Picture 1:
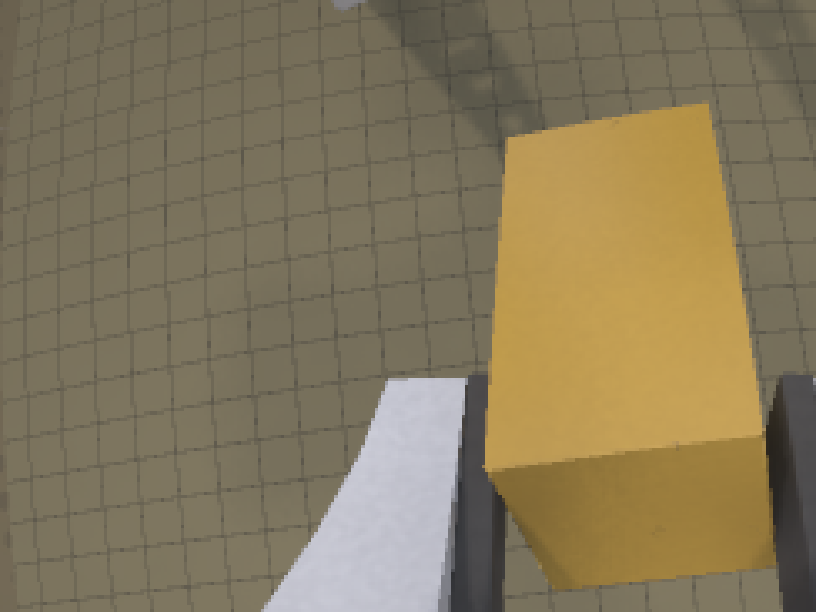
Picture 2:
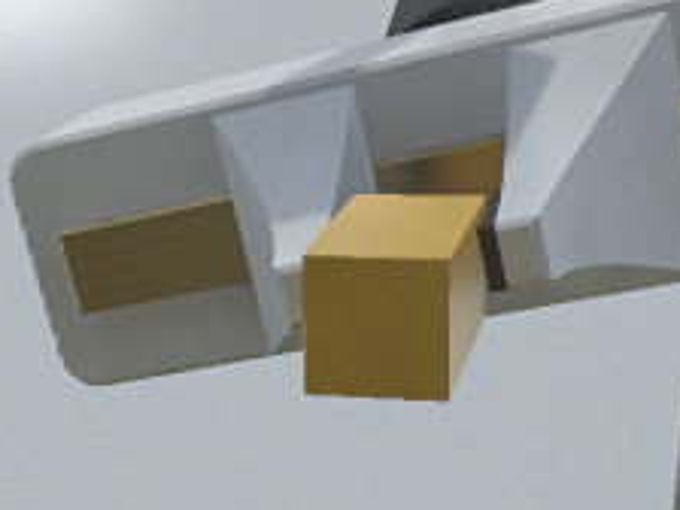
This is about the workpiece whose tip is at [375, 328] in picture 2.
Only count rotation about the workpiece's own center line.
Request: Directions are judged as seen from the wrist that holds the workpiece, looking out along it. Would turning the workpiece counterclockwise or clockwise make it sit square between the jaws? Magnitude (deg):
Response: Clockwise, 13 deg
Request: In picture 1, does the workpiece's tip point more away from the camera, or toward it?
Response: Away
